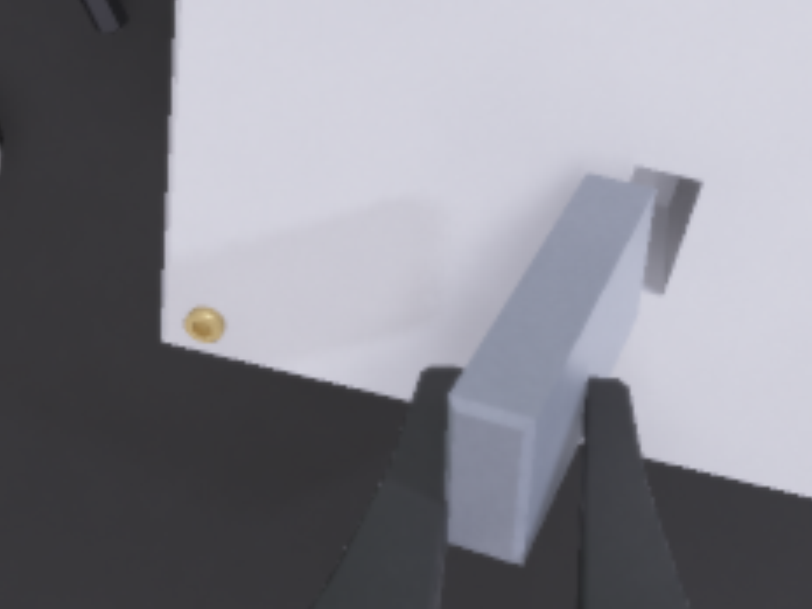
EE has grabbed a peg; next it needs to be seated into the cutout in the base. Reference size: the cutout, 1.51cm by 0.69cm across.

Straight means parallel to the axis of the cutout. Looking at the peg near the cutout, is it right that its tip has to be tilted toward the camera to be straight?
Yes
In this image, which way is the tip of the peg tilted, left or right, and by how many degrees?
Right, 12 degrees
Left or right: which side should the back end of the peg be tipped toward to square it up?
Right
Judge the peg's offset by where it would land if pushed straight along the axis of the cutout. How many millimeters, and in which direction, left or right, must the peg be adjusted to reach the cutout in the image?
3.3 mm, right
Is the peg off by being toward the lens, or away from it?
Toward the lens, 3.6 mm.
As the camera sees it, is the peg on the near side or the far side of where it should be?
the near side
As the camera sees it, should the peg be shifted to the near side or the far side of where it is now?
the far side
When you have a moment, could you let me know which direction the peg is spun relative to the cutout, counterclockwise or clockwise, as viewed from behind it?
Counterclockwise
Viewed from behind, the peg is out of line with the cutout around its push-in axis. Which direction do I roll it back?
Clockwise
